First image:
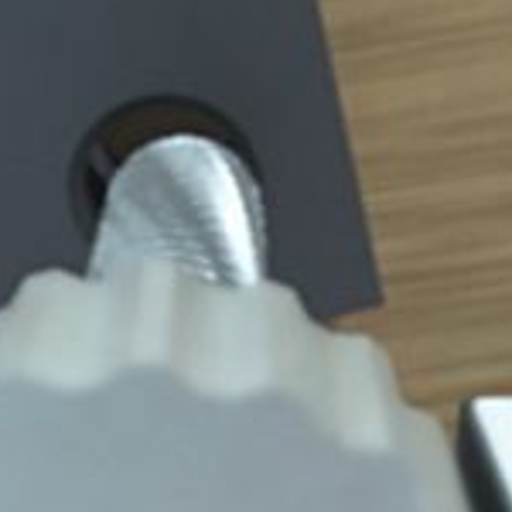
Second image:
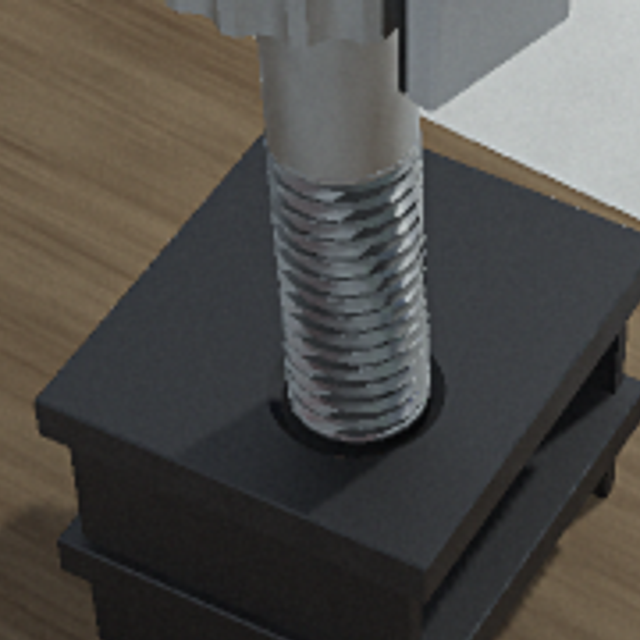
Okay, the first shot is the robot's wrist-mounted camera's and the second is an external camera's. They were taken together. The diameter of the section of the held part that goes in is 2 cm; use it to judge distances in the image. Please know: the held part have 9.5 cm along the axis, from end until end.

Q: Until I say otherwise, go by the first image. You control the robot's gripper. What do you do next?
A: Swing the held part's back end 2° right, pivoting on its tip. Move the held part 2 mm left and 2 mm towards the camera. Then push it straight in.
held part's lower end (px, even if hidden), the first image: (184, 209)
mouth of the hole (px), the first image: (165, 191)
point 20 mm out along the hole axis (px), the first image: (164, 247)
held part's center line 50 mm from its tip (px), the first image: (166, 386)
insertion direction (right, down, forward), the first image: [0.00, -0.47, 0.88]
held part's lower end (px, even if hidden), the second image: (359, 394)
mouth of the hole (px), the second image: (356, 390)
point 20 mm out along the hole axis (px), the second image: (353, 287)
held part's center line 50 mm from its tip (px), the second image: (341, 107)
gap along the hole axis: 2 mm
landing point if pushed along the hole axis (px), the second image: (359, 405)
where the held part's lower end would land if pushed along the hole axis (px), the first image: (183, 203)
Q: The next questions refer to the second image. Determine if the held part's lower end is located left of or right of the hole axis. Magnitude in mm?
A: 0 mm
